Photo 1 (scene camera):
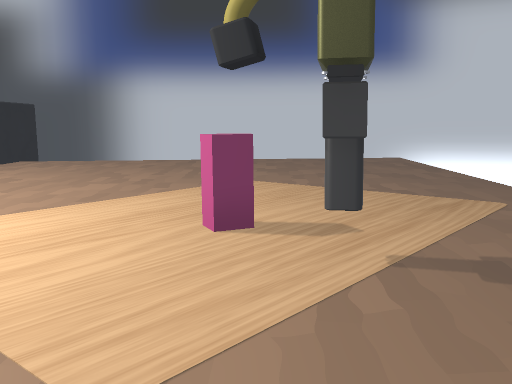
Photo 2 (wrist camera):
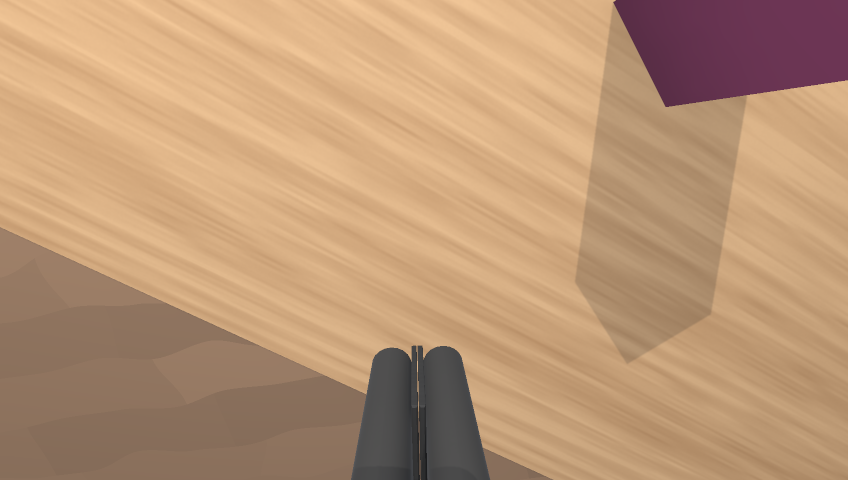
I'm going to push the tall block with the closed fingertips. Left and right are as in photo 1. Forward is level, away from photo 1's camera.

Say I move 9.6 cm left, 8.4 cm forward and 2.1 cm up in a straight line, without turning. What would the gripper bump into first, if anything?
The tall block
